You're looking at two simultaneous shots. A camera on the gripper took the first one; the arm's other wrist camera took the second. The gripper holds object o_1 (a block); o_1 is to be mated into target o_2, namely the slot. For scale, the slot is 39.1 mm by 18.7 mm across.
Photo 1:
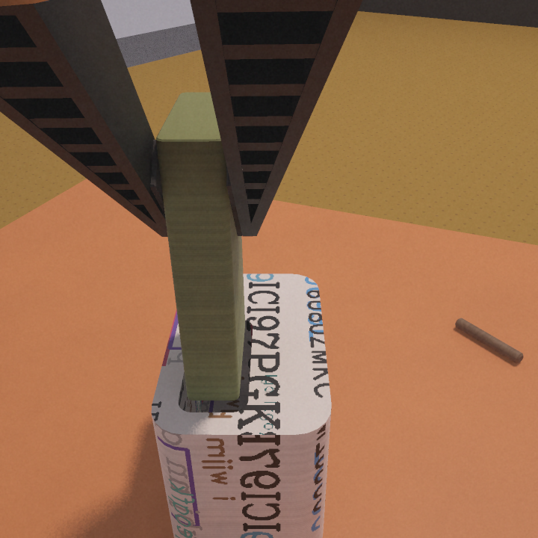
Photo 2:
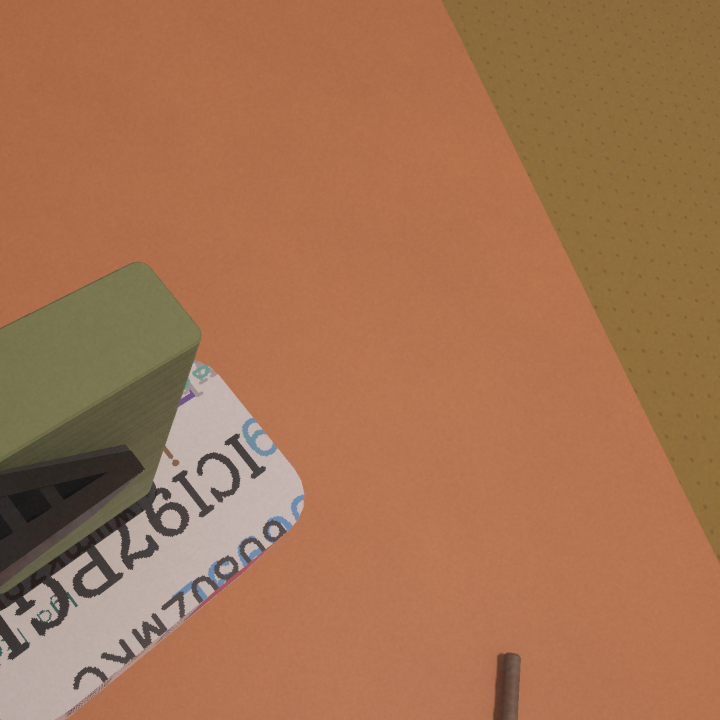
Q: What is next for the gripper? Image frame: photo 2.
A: It's lined up and straight, so slide it straight in.
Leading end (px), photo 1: [218, 357]
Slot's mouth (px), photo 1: [218, 361]
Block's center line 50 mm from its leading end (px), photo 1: [206, 201]
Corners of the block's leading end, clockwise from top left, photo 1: [201, 320], [245, 320], [239, 401], [186, 401]
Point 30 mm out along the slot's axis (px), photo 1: [211, 274]
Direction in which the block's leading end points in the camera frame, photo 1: [0.01, 0.84, 0.54]
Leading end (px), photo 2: [59, 512]
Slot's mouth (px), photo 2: [53, 517]
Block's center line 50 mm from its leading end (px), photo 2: [56, 425]
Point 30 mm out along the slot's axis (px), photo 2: [50, 472]
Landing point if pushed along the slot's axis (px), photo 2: [59, 513]
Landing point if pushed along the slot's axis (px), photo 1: [218, 358]

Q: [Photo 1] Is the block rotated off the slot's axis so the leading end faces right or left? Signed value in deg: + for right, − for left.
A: 0

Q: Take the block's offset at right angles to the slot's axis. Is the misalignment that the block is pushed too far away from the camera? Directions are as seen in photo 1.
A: Yes

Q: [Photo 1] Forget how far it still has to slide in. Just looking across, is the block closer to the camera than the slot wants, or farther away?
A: farther away
